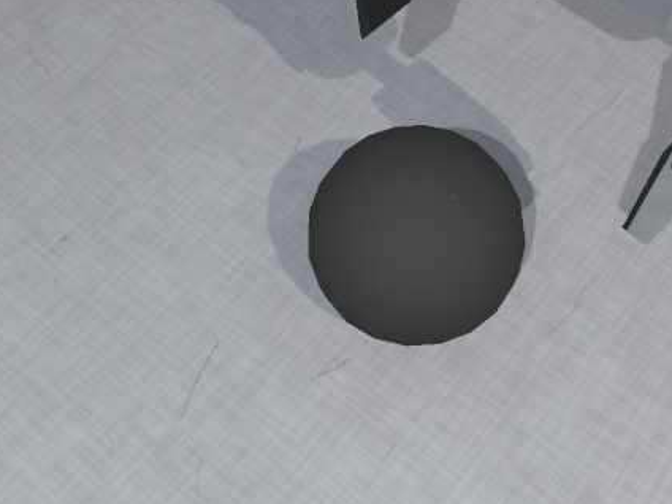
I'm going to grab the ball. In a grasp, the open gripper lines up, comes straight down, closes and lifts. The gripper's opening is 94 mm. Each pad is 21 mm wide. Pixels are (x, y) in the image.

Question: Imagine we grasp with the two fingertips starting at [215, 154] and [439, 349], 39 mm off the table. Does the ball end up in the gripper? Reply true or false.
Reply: false
